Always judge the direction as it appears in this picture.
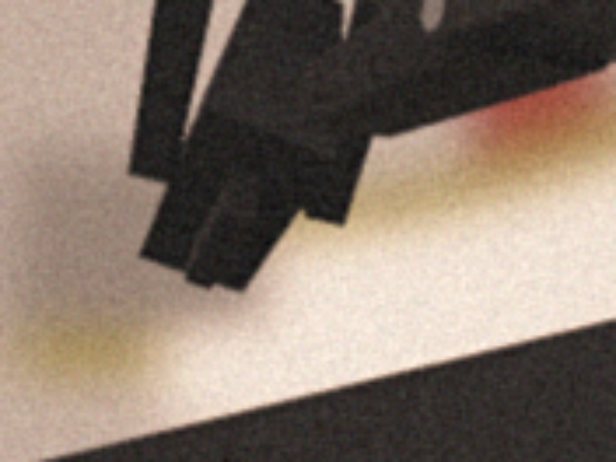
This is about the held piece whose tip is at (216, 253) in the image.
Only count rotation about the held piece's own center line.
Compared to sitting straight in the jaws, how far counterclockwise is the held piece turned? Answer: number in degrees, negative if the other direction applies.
-10
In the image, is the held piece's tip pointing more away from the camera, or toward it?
toward
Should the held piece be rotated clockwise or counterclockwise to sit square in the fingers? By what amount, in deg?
counterclockwise, 10°
